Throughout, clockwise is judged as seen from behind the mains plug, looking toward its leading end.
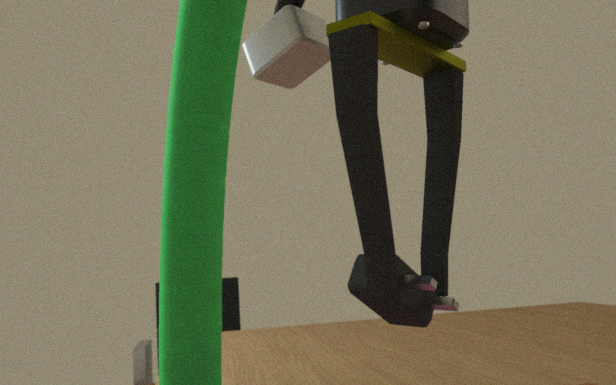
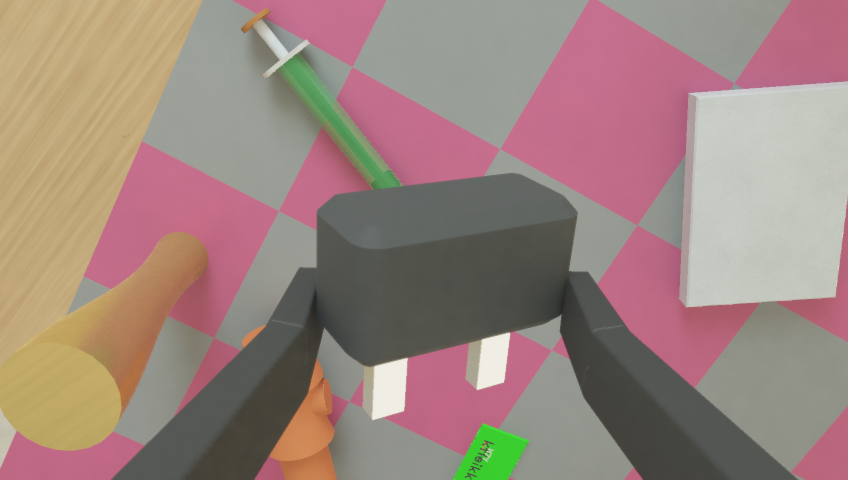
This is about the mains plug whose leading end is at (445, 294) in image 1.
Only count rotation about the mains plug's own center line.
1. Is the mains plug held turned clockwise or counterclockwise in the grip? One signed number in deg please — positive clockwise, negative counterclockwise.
-29
